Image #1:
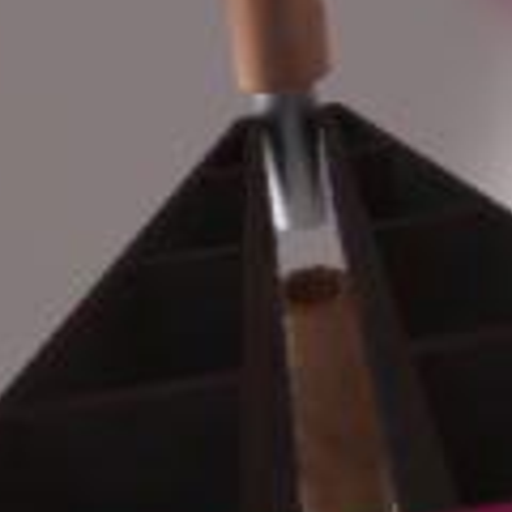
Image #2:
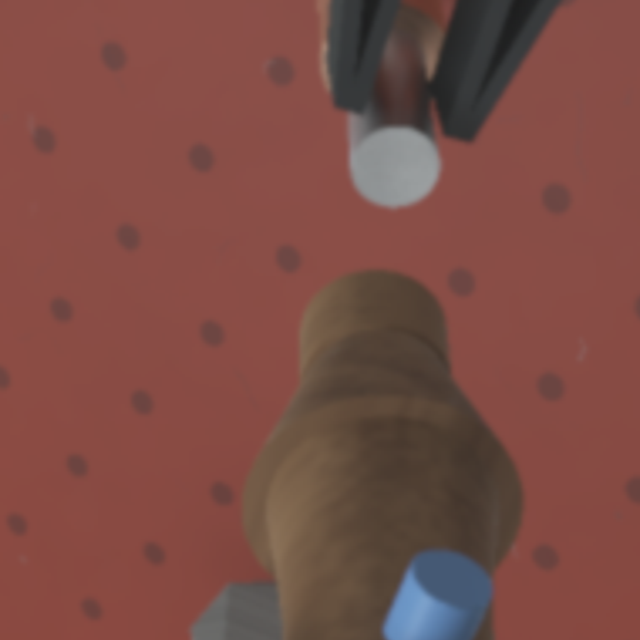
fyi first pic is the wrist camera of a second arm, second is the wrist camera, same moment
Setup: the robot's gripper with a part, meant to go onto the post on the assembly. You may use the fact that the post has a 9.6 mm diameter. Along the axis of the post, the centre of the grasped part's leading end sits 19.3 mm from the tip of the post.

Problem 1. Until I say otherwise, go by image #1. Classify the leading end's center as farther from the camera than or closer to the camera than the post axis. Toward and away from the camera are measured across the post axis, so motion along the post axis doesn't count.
Farther
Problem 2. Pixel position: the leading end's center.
[312, 289]
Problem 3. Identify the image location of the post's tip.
[304, 215]
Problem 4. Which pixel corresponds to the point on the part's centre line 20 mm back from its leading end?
[326, 386]
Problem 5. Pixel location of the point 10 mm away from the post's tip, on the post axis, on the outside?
[312, 269]
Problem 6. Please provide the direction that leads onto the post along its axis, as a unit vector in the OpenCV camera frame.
[-0.12, -0.94, -0.32]
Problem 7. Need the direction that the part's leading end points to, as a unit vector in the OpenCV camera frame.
[-0.11, -0.94, -0.32]
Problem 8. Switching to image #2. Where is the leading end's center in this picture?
[373, 331]
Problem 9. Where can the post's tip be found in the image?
[395, 167]
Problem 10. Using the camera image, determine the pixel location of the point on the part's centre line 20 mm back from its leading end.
[379, 446]
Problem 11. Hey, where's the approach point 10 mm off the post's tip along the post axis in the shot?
[399, 214]
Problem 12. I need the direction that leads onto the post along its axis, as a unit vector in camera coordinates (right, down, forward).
[0.00, -0.66, 0.75]
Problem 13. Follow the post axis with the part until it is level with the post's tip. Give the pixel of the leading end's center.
[367, 234]
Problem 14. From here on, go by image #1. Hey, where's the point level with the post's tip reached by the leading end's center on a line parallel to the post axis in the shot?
[297, 189]
